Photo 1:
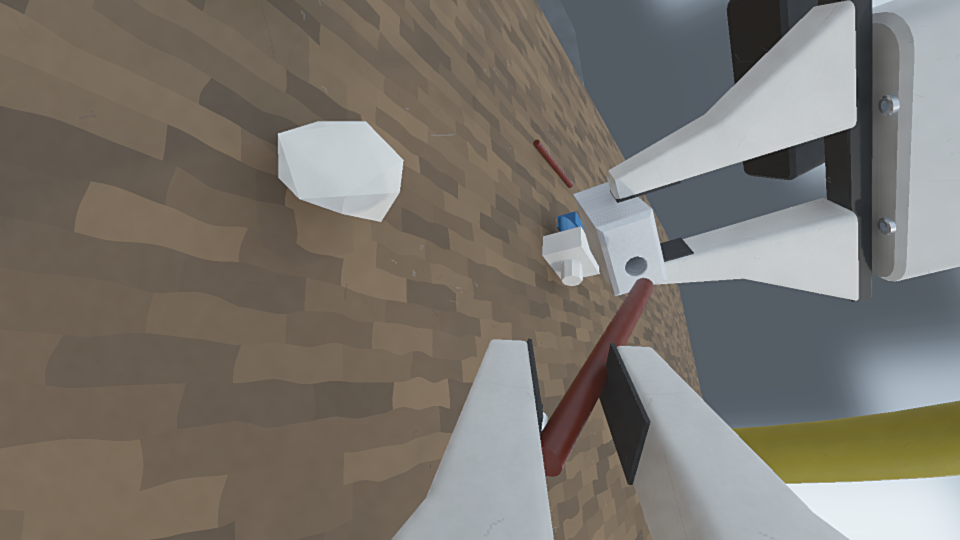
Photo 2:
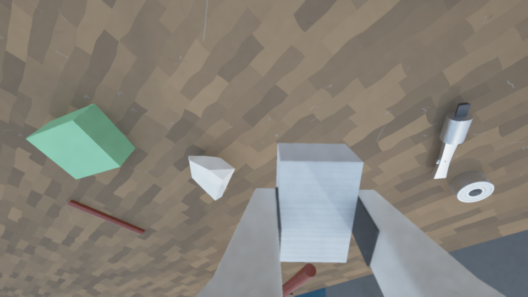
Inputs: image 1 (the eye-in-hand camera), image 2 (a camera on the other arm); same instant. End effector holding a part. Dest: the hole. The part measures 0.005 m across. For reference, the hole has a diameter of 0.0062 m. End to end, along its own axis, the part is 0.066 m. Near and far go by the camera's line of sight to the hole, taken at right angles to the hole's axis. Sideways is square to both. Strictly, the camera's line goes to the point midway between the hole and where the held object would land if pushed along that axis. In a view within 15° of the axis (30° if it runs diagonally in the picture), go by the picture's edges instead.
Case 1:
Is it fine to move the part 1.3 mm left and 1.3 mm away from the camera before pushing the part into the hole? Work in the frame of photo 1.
Not yet. That move goes the wrong way. Tilt the part's back end 21 deg right and 21 deg away from the camera, pivoting on its leading end. Move the part 1.3 mm right and 1.3 mm away from the camera. Then push it straight in.
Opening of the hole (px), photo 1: x=636, y=266
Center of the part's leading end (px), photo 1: x=644, y=286
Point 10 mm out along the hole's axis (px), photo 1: x=647, y=282
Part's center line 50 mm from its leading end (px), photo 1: x=582, y=394
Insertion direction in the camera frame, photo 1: [0.03, -0.42, 0.91]
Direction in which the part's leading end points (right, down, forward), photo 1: [0.51, -0.33, 0.79]
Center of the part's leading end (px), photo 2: x=310, y=270
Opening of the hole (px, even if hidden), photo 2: x=316, y=247
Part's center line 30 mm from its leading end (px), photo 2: x=288, y=287
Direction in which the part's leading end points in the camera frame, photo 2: [0.21, -0.66, -0.72]
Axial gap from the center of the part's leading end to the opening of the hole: 12.8 mm
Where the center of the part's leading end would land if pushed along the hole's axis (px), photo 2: x=313, y=244
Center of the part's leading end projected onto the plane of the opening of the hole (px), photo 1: x=629, y=266
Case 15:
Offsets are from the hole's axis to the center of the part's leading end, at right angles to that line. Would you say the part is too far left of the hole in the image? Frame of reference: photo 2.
Yes
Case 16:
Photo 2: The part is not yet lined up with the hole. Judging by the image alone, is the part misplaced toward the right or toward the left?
Toward the left
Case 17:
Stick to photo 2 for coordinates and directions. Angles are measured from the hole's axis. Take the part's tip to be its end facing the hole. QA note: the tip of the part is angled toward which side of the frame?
Right
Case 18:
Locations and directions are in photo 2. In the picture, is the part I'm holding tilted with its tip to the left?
No
